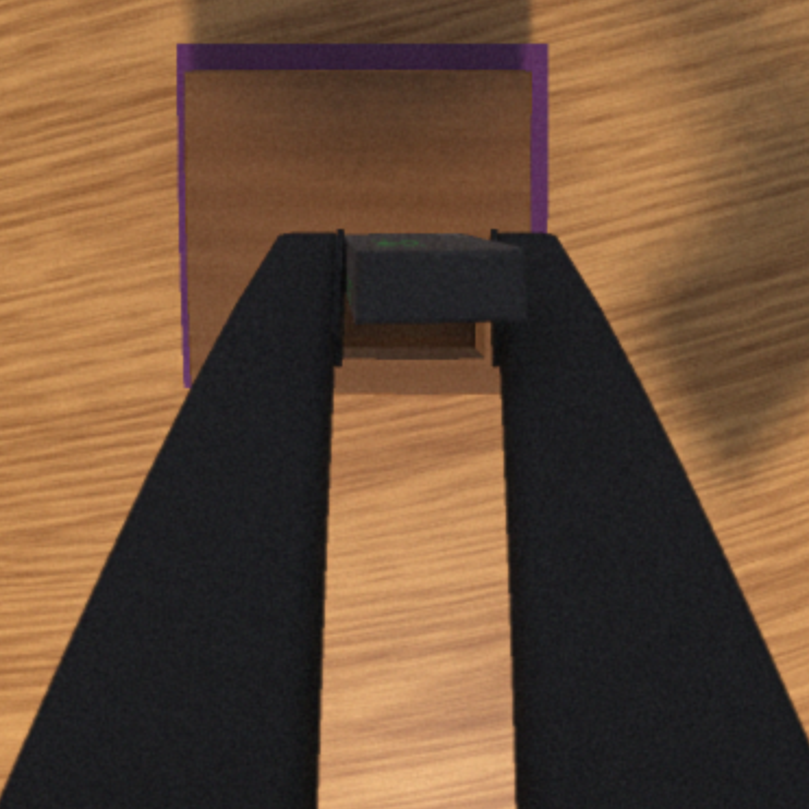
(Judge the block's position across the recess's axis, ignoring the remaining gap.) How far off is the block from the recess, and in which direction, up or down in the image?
13.9 mm up
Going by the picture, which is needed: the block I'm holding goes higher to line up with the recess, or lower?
lower
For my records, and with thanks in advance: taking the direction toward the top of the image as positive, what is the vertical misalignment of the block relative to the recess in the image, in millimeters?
+13.9 mm
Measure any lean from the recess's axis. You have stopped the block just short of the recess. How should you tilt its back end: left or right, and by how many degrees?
Left, 5°
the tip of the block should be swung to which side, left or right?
right
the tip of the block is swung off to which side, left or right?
left
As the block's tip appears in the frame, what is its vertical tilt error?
Tip tilted down
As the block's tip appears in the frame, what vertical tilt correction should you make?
Tip tilted up
